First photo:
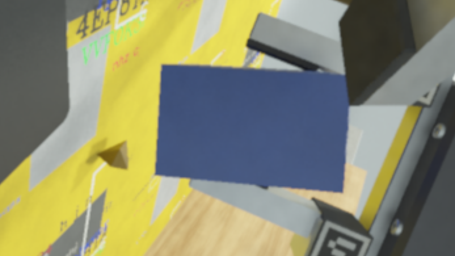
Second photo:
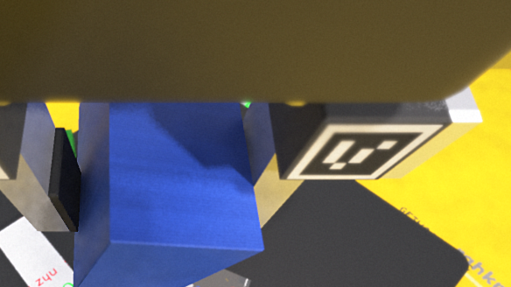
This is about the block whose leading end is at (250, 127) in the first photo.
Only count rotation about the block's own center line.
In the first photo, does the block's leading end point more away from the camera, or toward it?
toward
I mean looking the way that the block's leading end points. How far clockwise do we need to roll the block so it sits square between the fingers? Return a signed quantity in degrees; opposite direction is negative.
-18
